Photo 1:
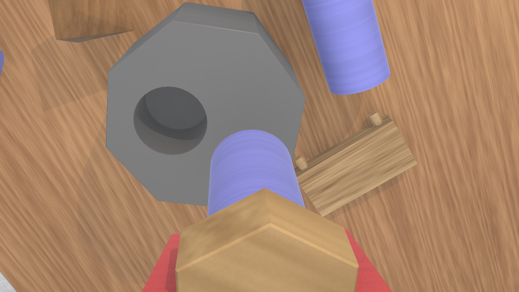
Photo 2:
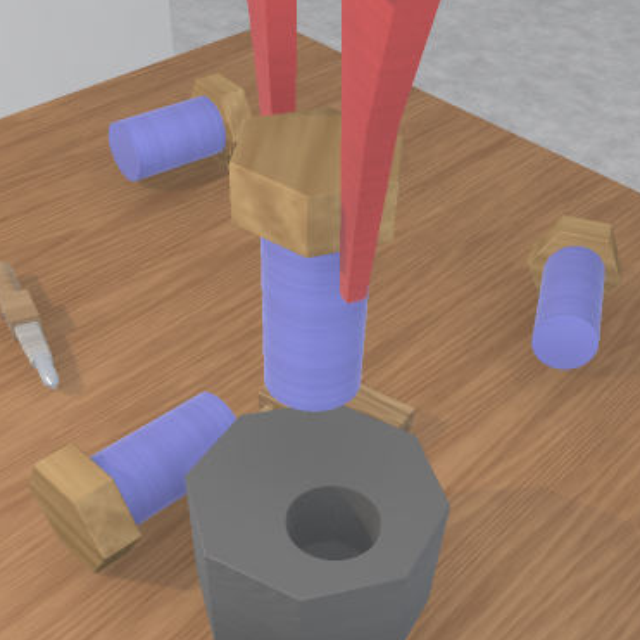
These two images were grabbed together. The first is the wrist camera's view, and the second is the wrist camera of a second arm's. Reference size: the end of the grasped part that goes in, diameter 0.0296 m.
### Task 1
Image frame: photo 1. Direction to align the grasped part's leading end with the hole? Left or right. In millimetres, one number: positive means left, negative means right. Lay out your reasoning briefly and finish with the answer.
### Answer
Tip at (251, 167), hole at (170, 121)
Gap along the axis ≈ 29.8 mm
Pushed straight in, it lands at (249, 135)
Its miss has a component of 79.6 px right
Scale that way ≈ 2.41 px/mm
Offset = 79.6 / 2.41 = 33.0 mm
So: 33.0

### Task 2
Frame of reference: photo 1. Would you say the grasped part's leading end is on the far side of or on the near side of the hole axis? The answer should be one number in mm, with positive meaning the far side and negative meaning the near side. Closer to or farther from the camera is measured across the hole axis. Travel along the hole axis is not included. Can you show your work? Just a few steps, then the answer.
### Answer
Photo 1: tip at (251, 167), hole at (170, 121)
Photo 2: tip at (312, 378), hole at (333, 521)
Let g be the gap along the axis, d the offset away from photo 1's camera, and s the offset to the right in photo 1
s ≈ 32.9 mm
In photo 1 it looks 6.2 mm out along the axis: 0.38 g + 0.9 d - 0.2 s = 6.2
In photo 2 it looks 43.3 mm out along the axis: 0.64 g + 0.26 d + 0.72 s = 43.3
Solving: g = 30.0 mm, d = 1.5 mm
So: 1.5

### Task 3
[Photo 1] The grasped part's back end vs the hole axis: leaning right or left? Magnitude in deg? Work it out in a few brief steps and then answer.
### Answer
Tip at (251, 167)
50 mm back along its center line: (260, 252)
If it were straight, that would be at (257, 251)
The difference has a component of 3.5 px right
At about 3.7 px/mm, that's 3.5 / 3.7 = 0.9 mm
Its back end leans asin(0.9 / 50) = 1° that way, so its tip points left
So: 1 deg right

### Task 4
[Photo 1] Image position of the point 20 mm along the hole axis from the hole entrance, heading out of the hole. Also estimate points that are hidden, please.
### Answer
(163, 141)

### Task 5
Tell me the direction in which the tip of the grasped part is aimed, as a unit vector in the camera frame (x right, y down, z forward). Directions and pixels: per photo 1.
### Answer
[-0.07, -0.41, 0.91]

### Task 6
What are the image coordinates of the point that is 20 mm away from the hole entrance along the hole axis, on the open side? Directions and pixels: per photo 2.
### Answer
(336, 478)

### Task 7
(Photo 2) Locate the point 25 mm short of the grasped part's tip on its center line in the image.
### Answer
(314, 309)

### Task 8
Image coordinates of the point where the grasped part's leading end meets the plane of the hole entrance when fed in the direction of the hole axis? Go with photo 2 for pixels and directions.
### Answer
(310, 447)
